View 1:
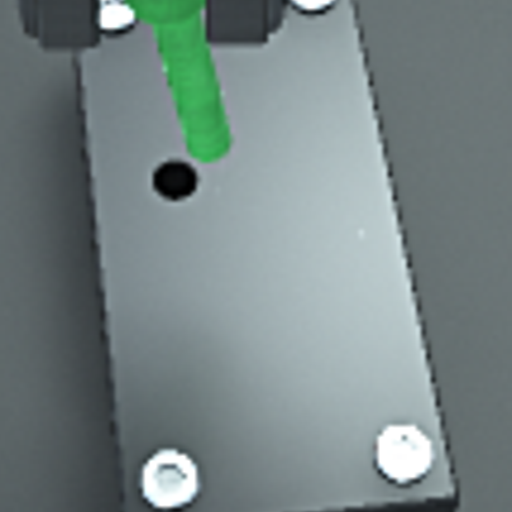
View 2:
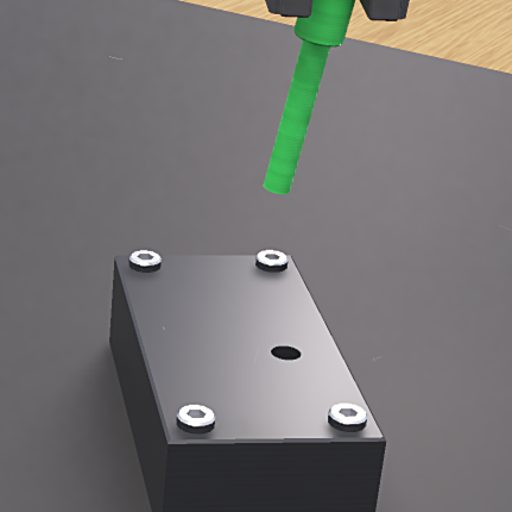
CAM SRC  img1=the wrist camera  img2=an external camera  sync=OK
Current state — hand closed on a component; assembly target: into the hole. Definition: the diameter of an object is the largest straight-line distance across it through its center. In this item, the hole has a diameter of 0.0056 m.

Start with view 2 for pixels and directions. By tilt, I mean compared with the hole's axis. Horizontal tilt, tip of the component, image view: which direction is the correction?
Right

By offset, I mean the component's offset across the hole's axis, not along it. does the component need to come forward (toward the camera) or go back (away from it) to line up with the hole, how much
forward, 9.8 mm

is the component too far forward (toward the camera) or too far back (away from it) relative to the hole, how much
too far back, 9.8 mm

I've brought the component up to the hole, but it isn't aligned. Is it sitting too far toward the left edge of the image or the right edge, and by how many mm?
The left edge, 5.1 mm

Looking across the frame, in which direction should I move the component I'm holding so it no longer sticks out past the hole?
To the right.

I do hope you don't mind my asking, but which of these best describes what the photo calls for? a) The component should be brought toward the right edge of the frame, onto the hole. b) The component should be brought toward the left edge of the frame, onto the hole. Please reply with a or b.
a
